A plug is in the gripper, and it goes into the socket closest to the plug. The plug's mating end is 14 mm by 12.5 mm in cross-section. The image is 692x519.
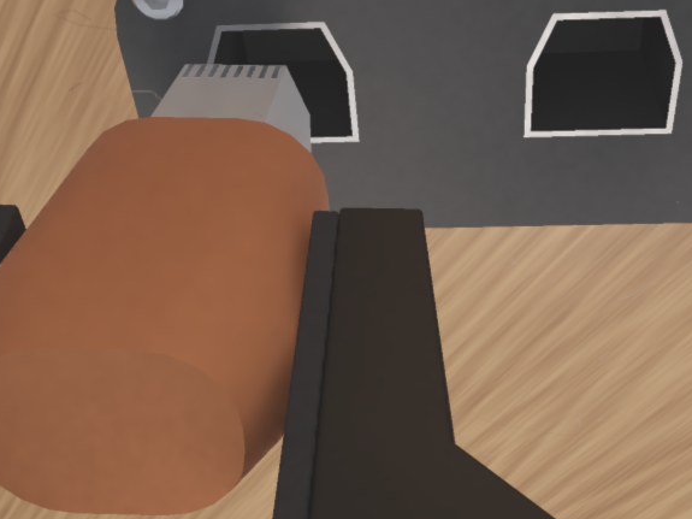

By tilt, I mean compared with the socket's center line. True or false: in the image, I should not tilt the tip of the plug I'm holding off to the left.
False
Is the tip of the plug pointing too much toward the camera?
No
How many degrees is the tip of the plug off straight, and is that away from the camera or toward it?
9°, away from the camera
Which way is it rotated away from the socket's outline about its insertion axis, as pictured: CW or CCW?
CW
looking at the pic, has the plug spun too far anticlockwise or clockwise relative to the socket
clockwise
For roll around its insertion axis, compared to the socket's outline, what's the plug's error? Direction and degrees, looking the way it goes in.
Clockwise 3°
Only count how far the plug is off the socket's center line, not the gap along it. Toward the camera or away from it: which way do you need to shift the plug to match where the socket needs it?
Toward
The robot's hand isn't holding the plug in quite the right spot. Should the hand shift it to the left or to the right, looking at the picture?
It should shift it to the right.
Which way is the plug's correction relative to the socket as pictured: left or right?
Right
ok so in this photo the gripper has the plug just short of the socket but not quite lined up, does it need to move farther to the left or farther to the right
farther to the right
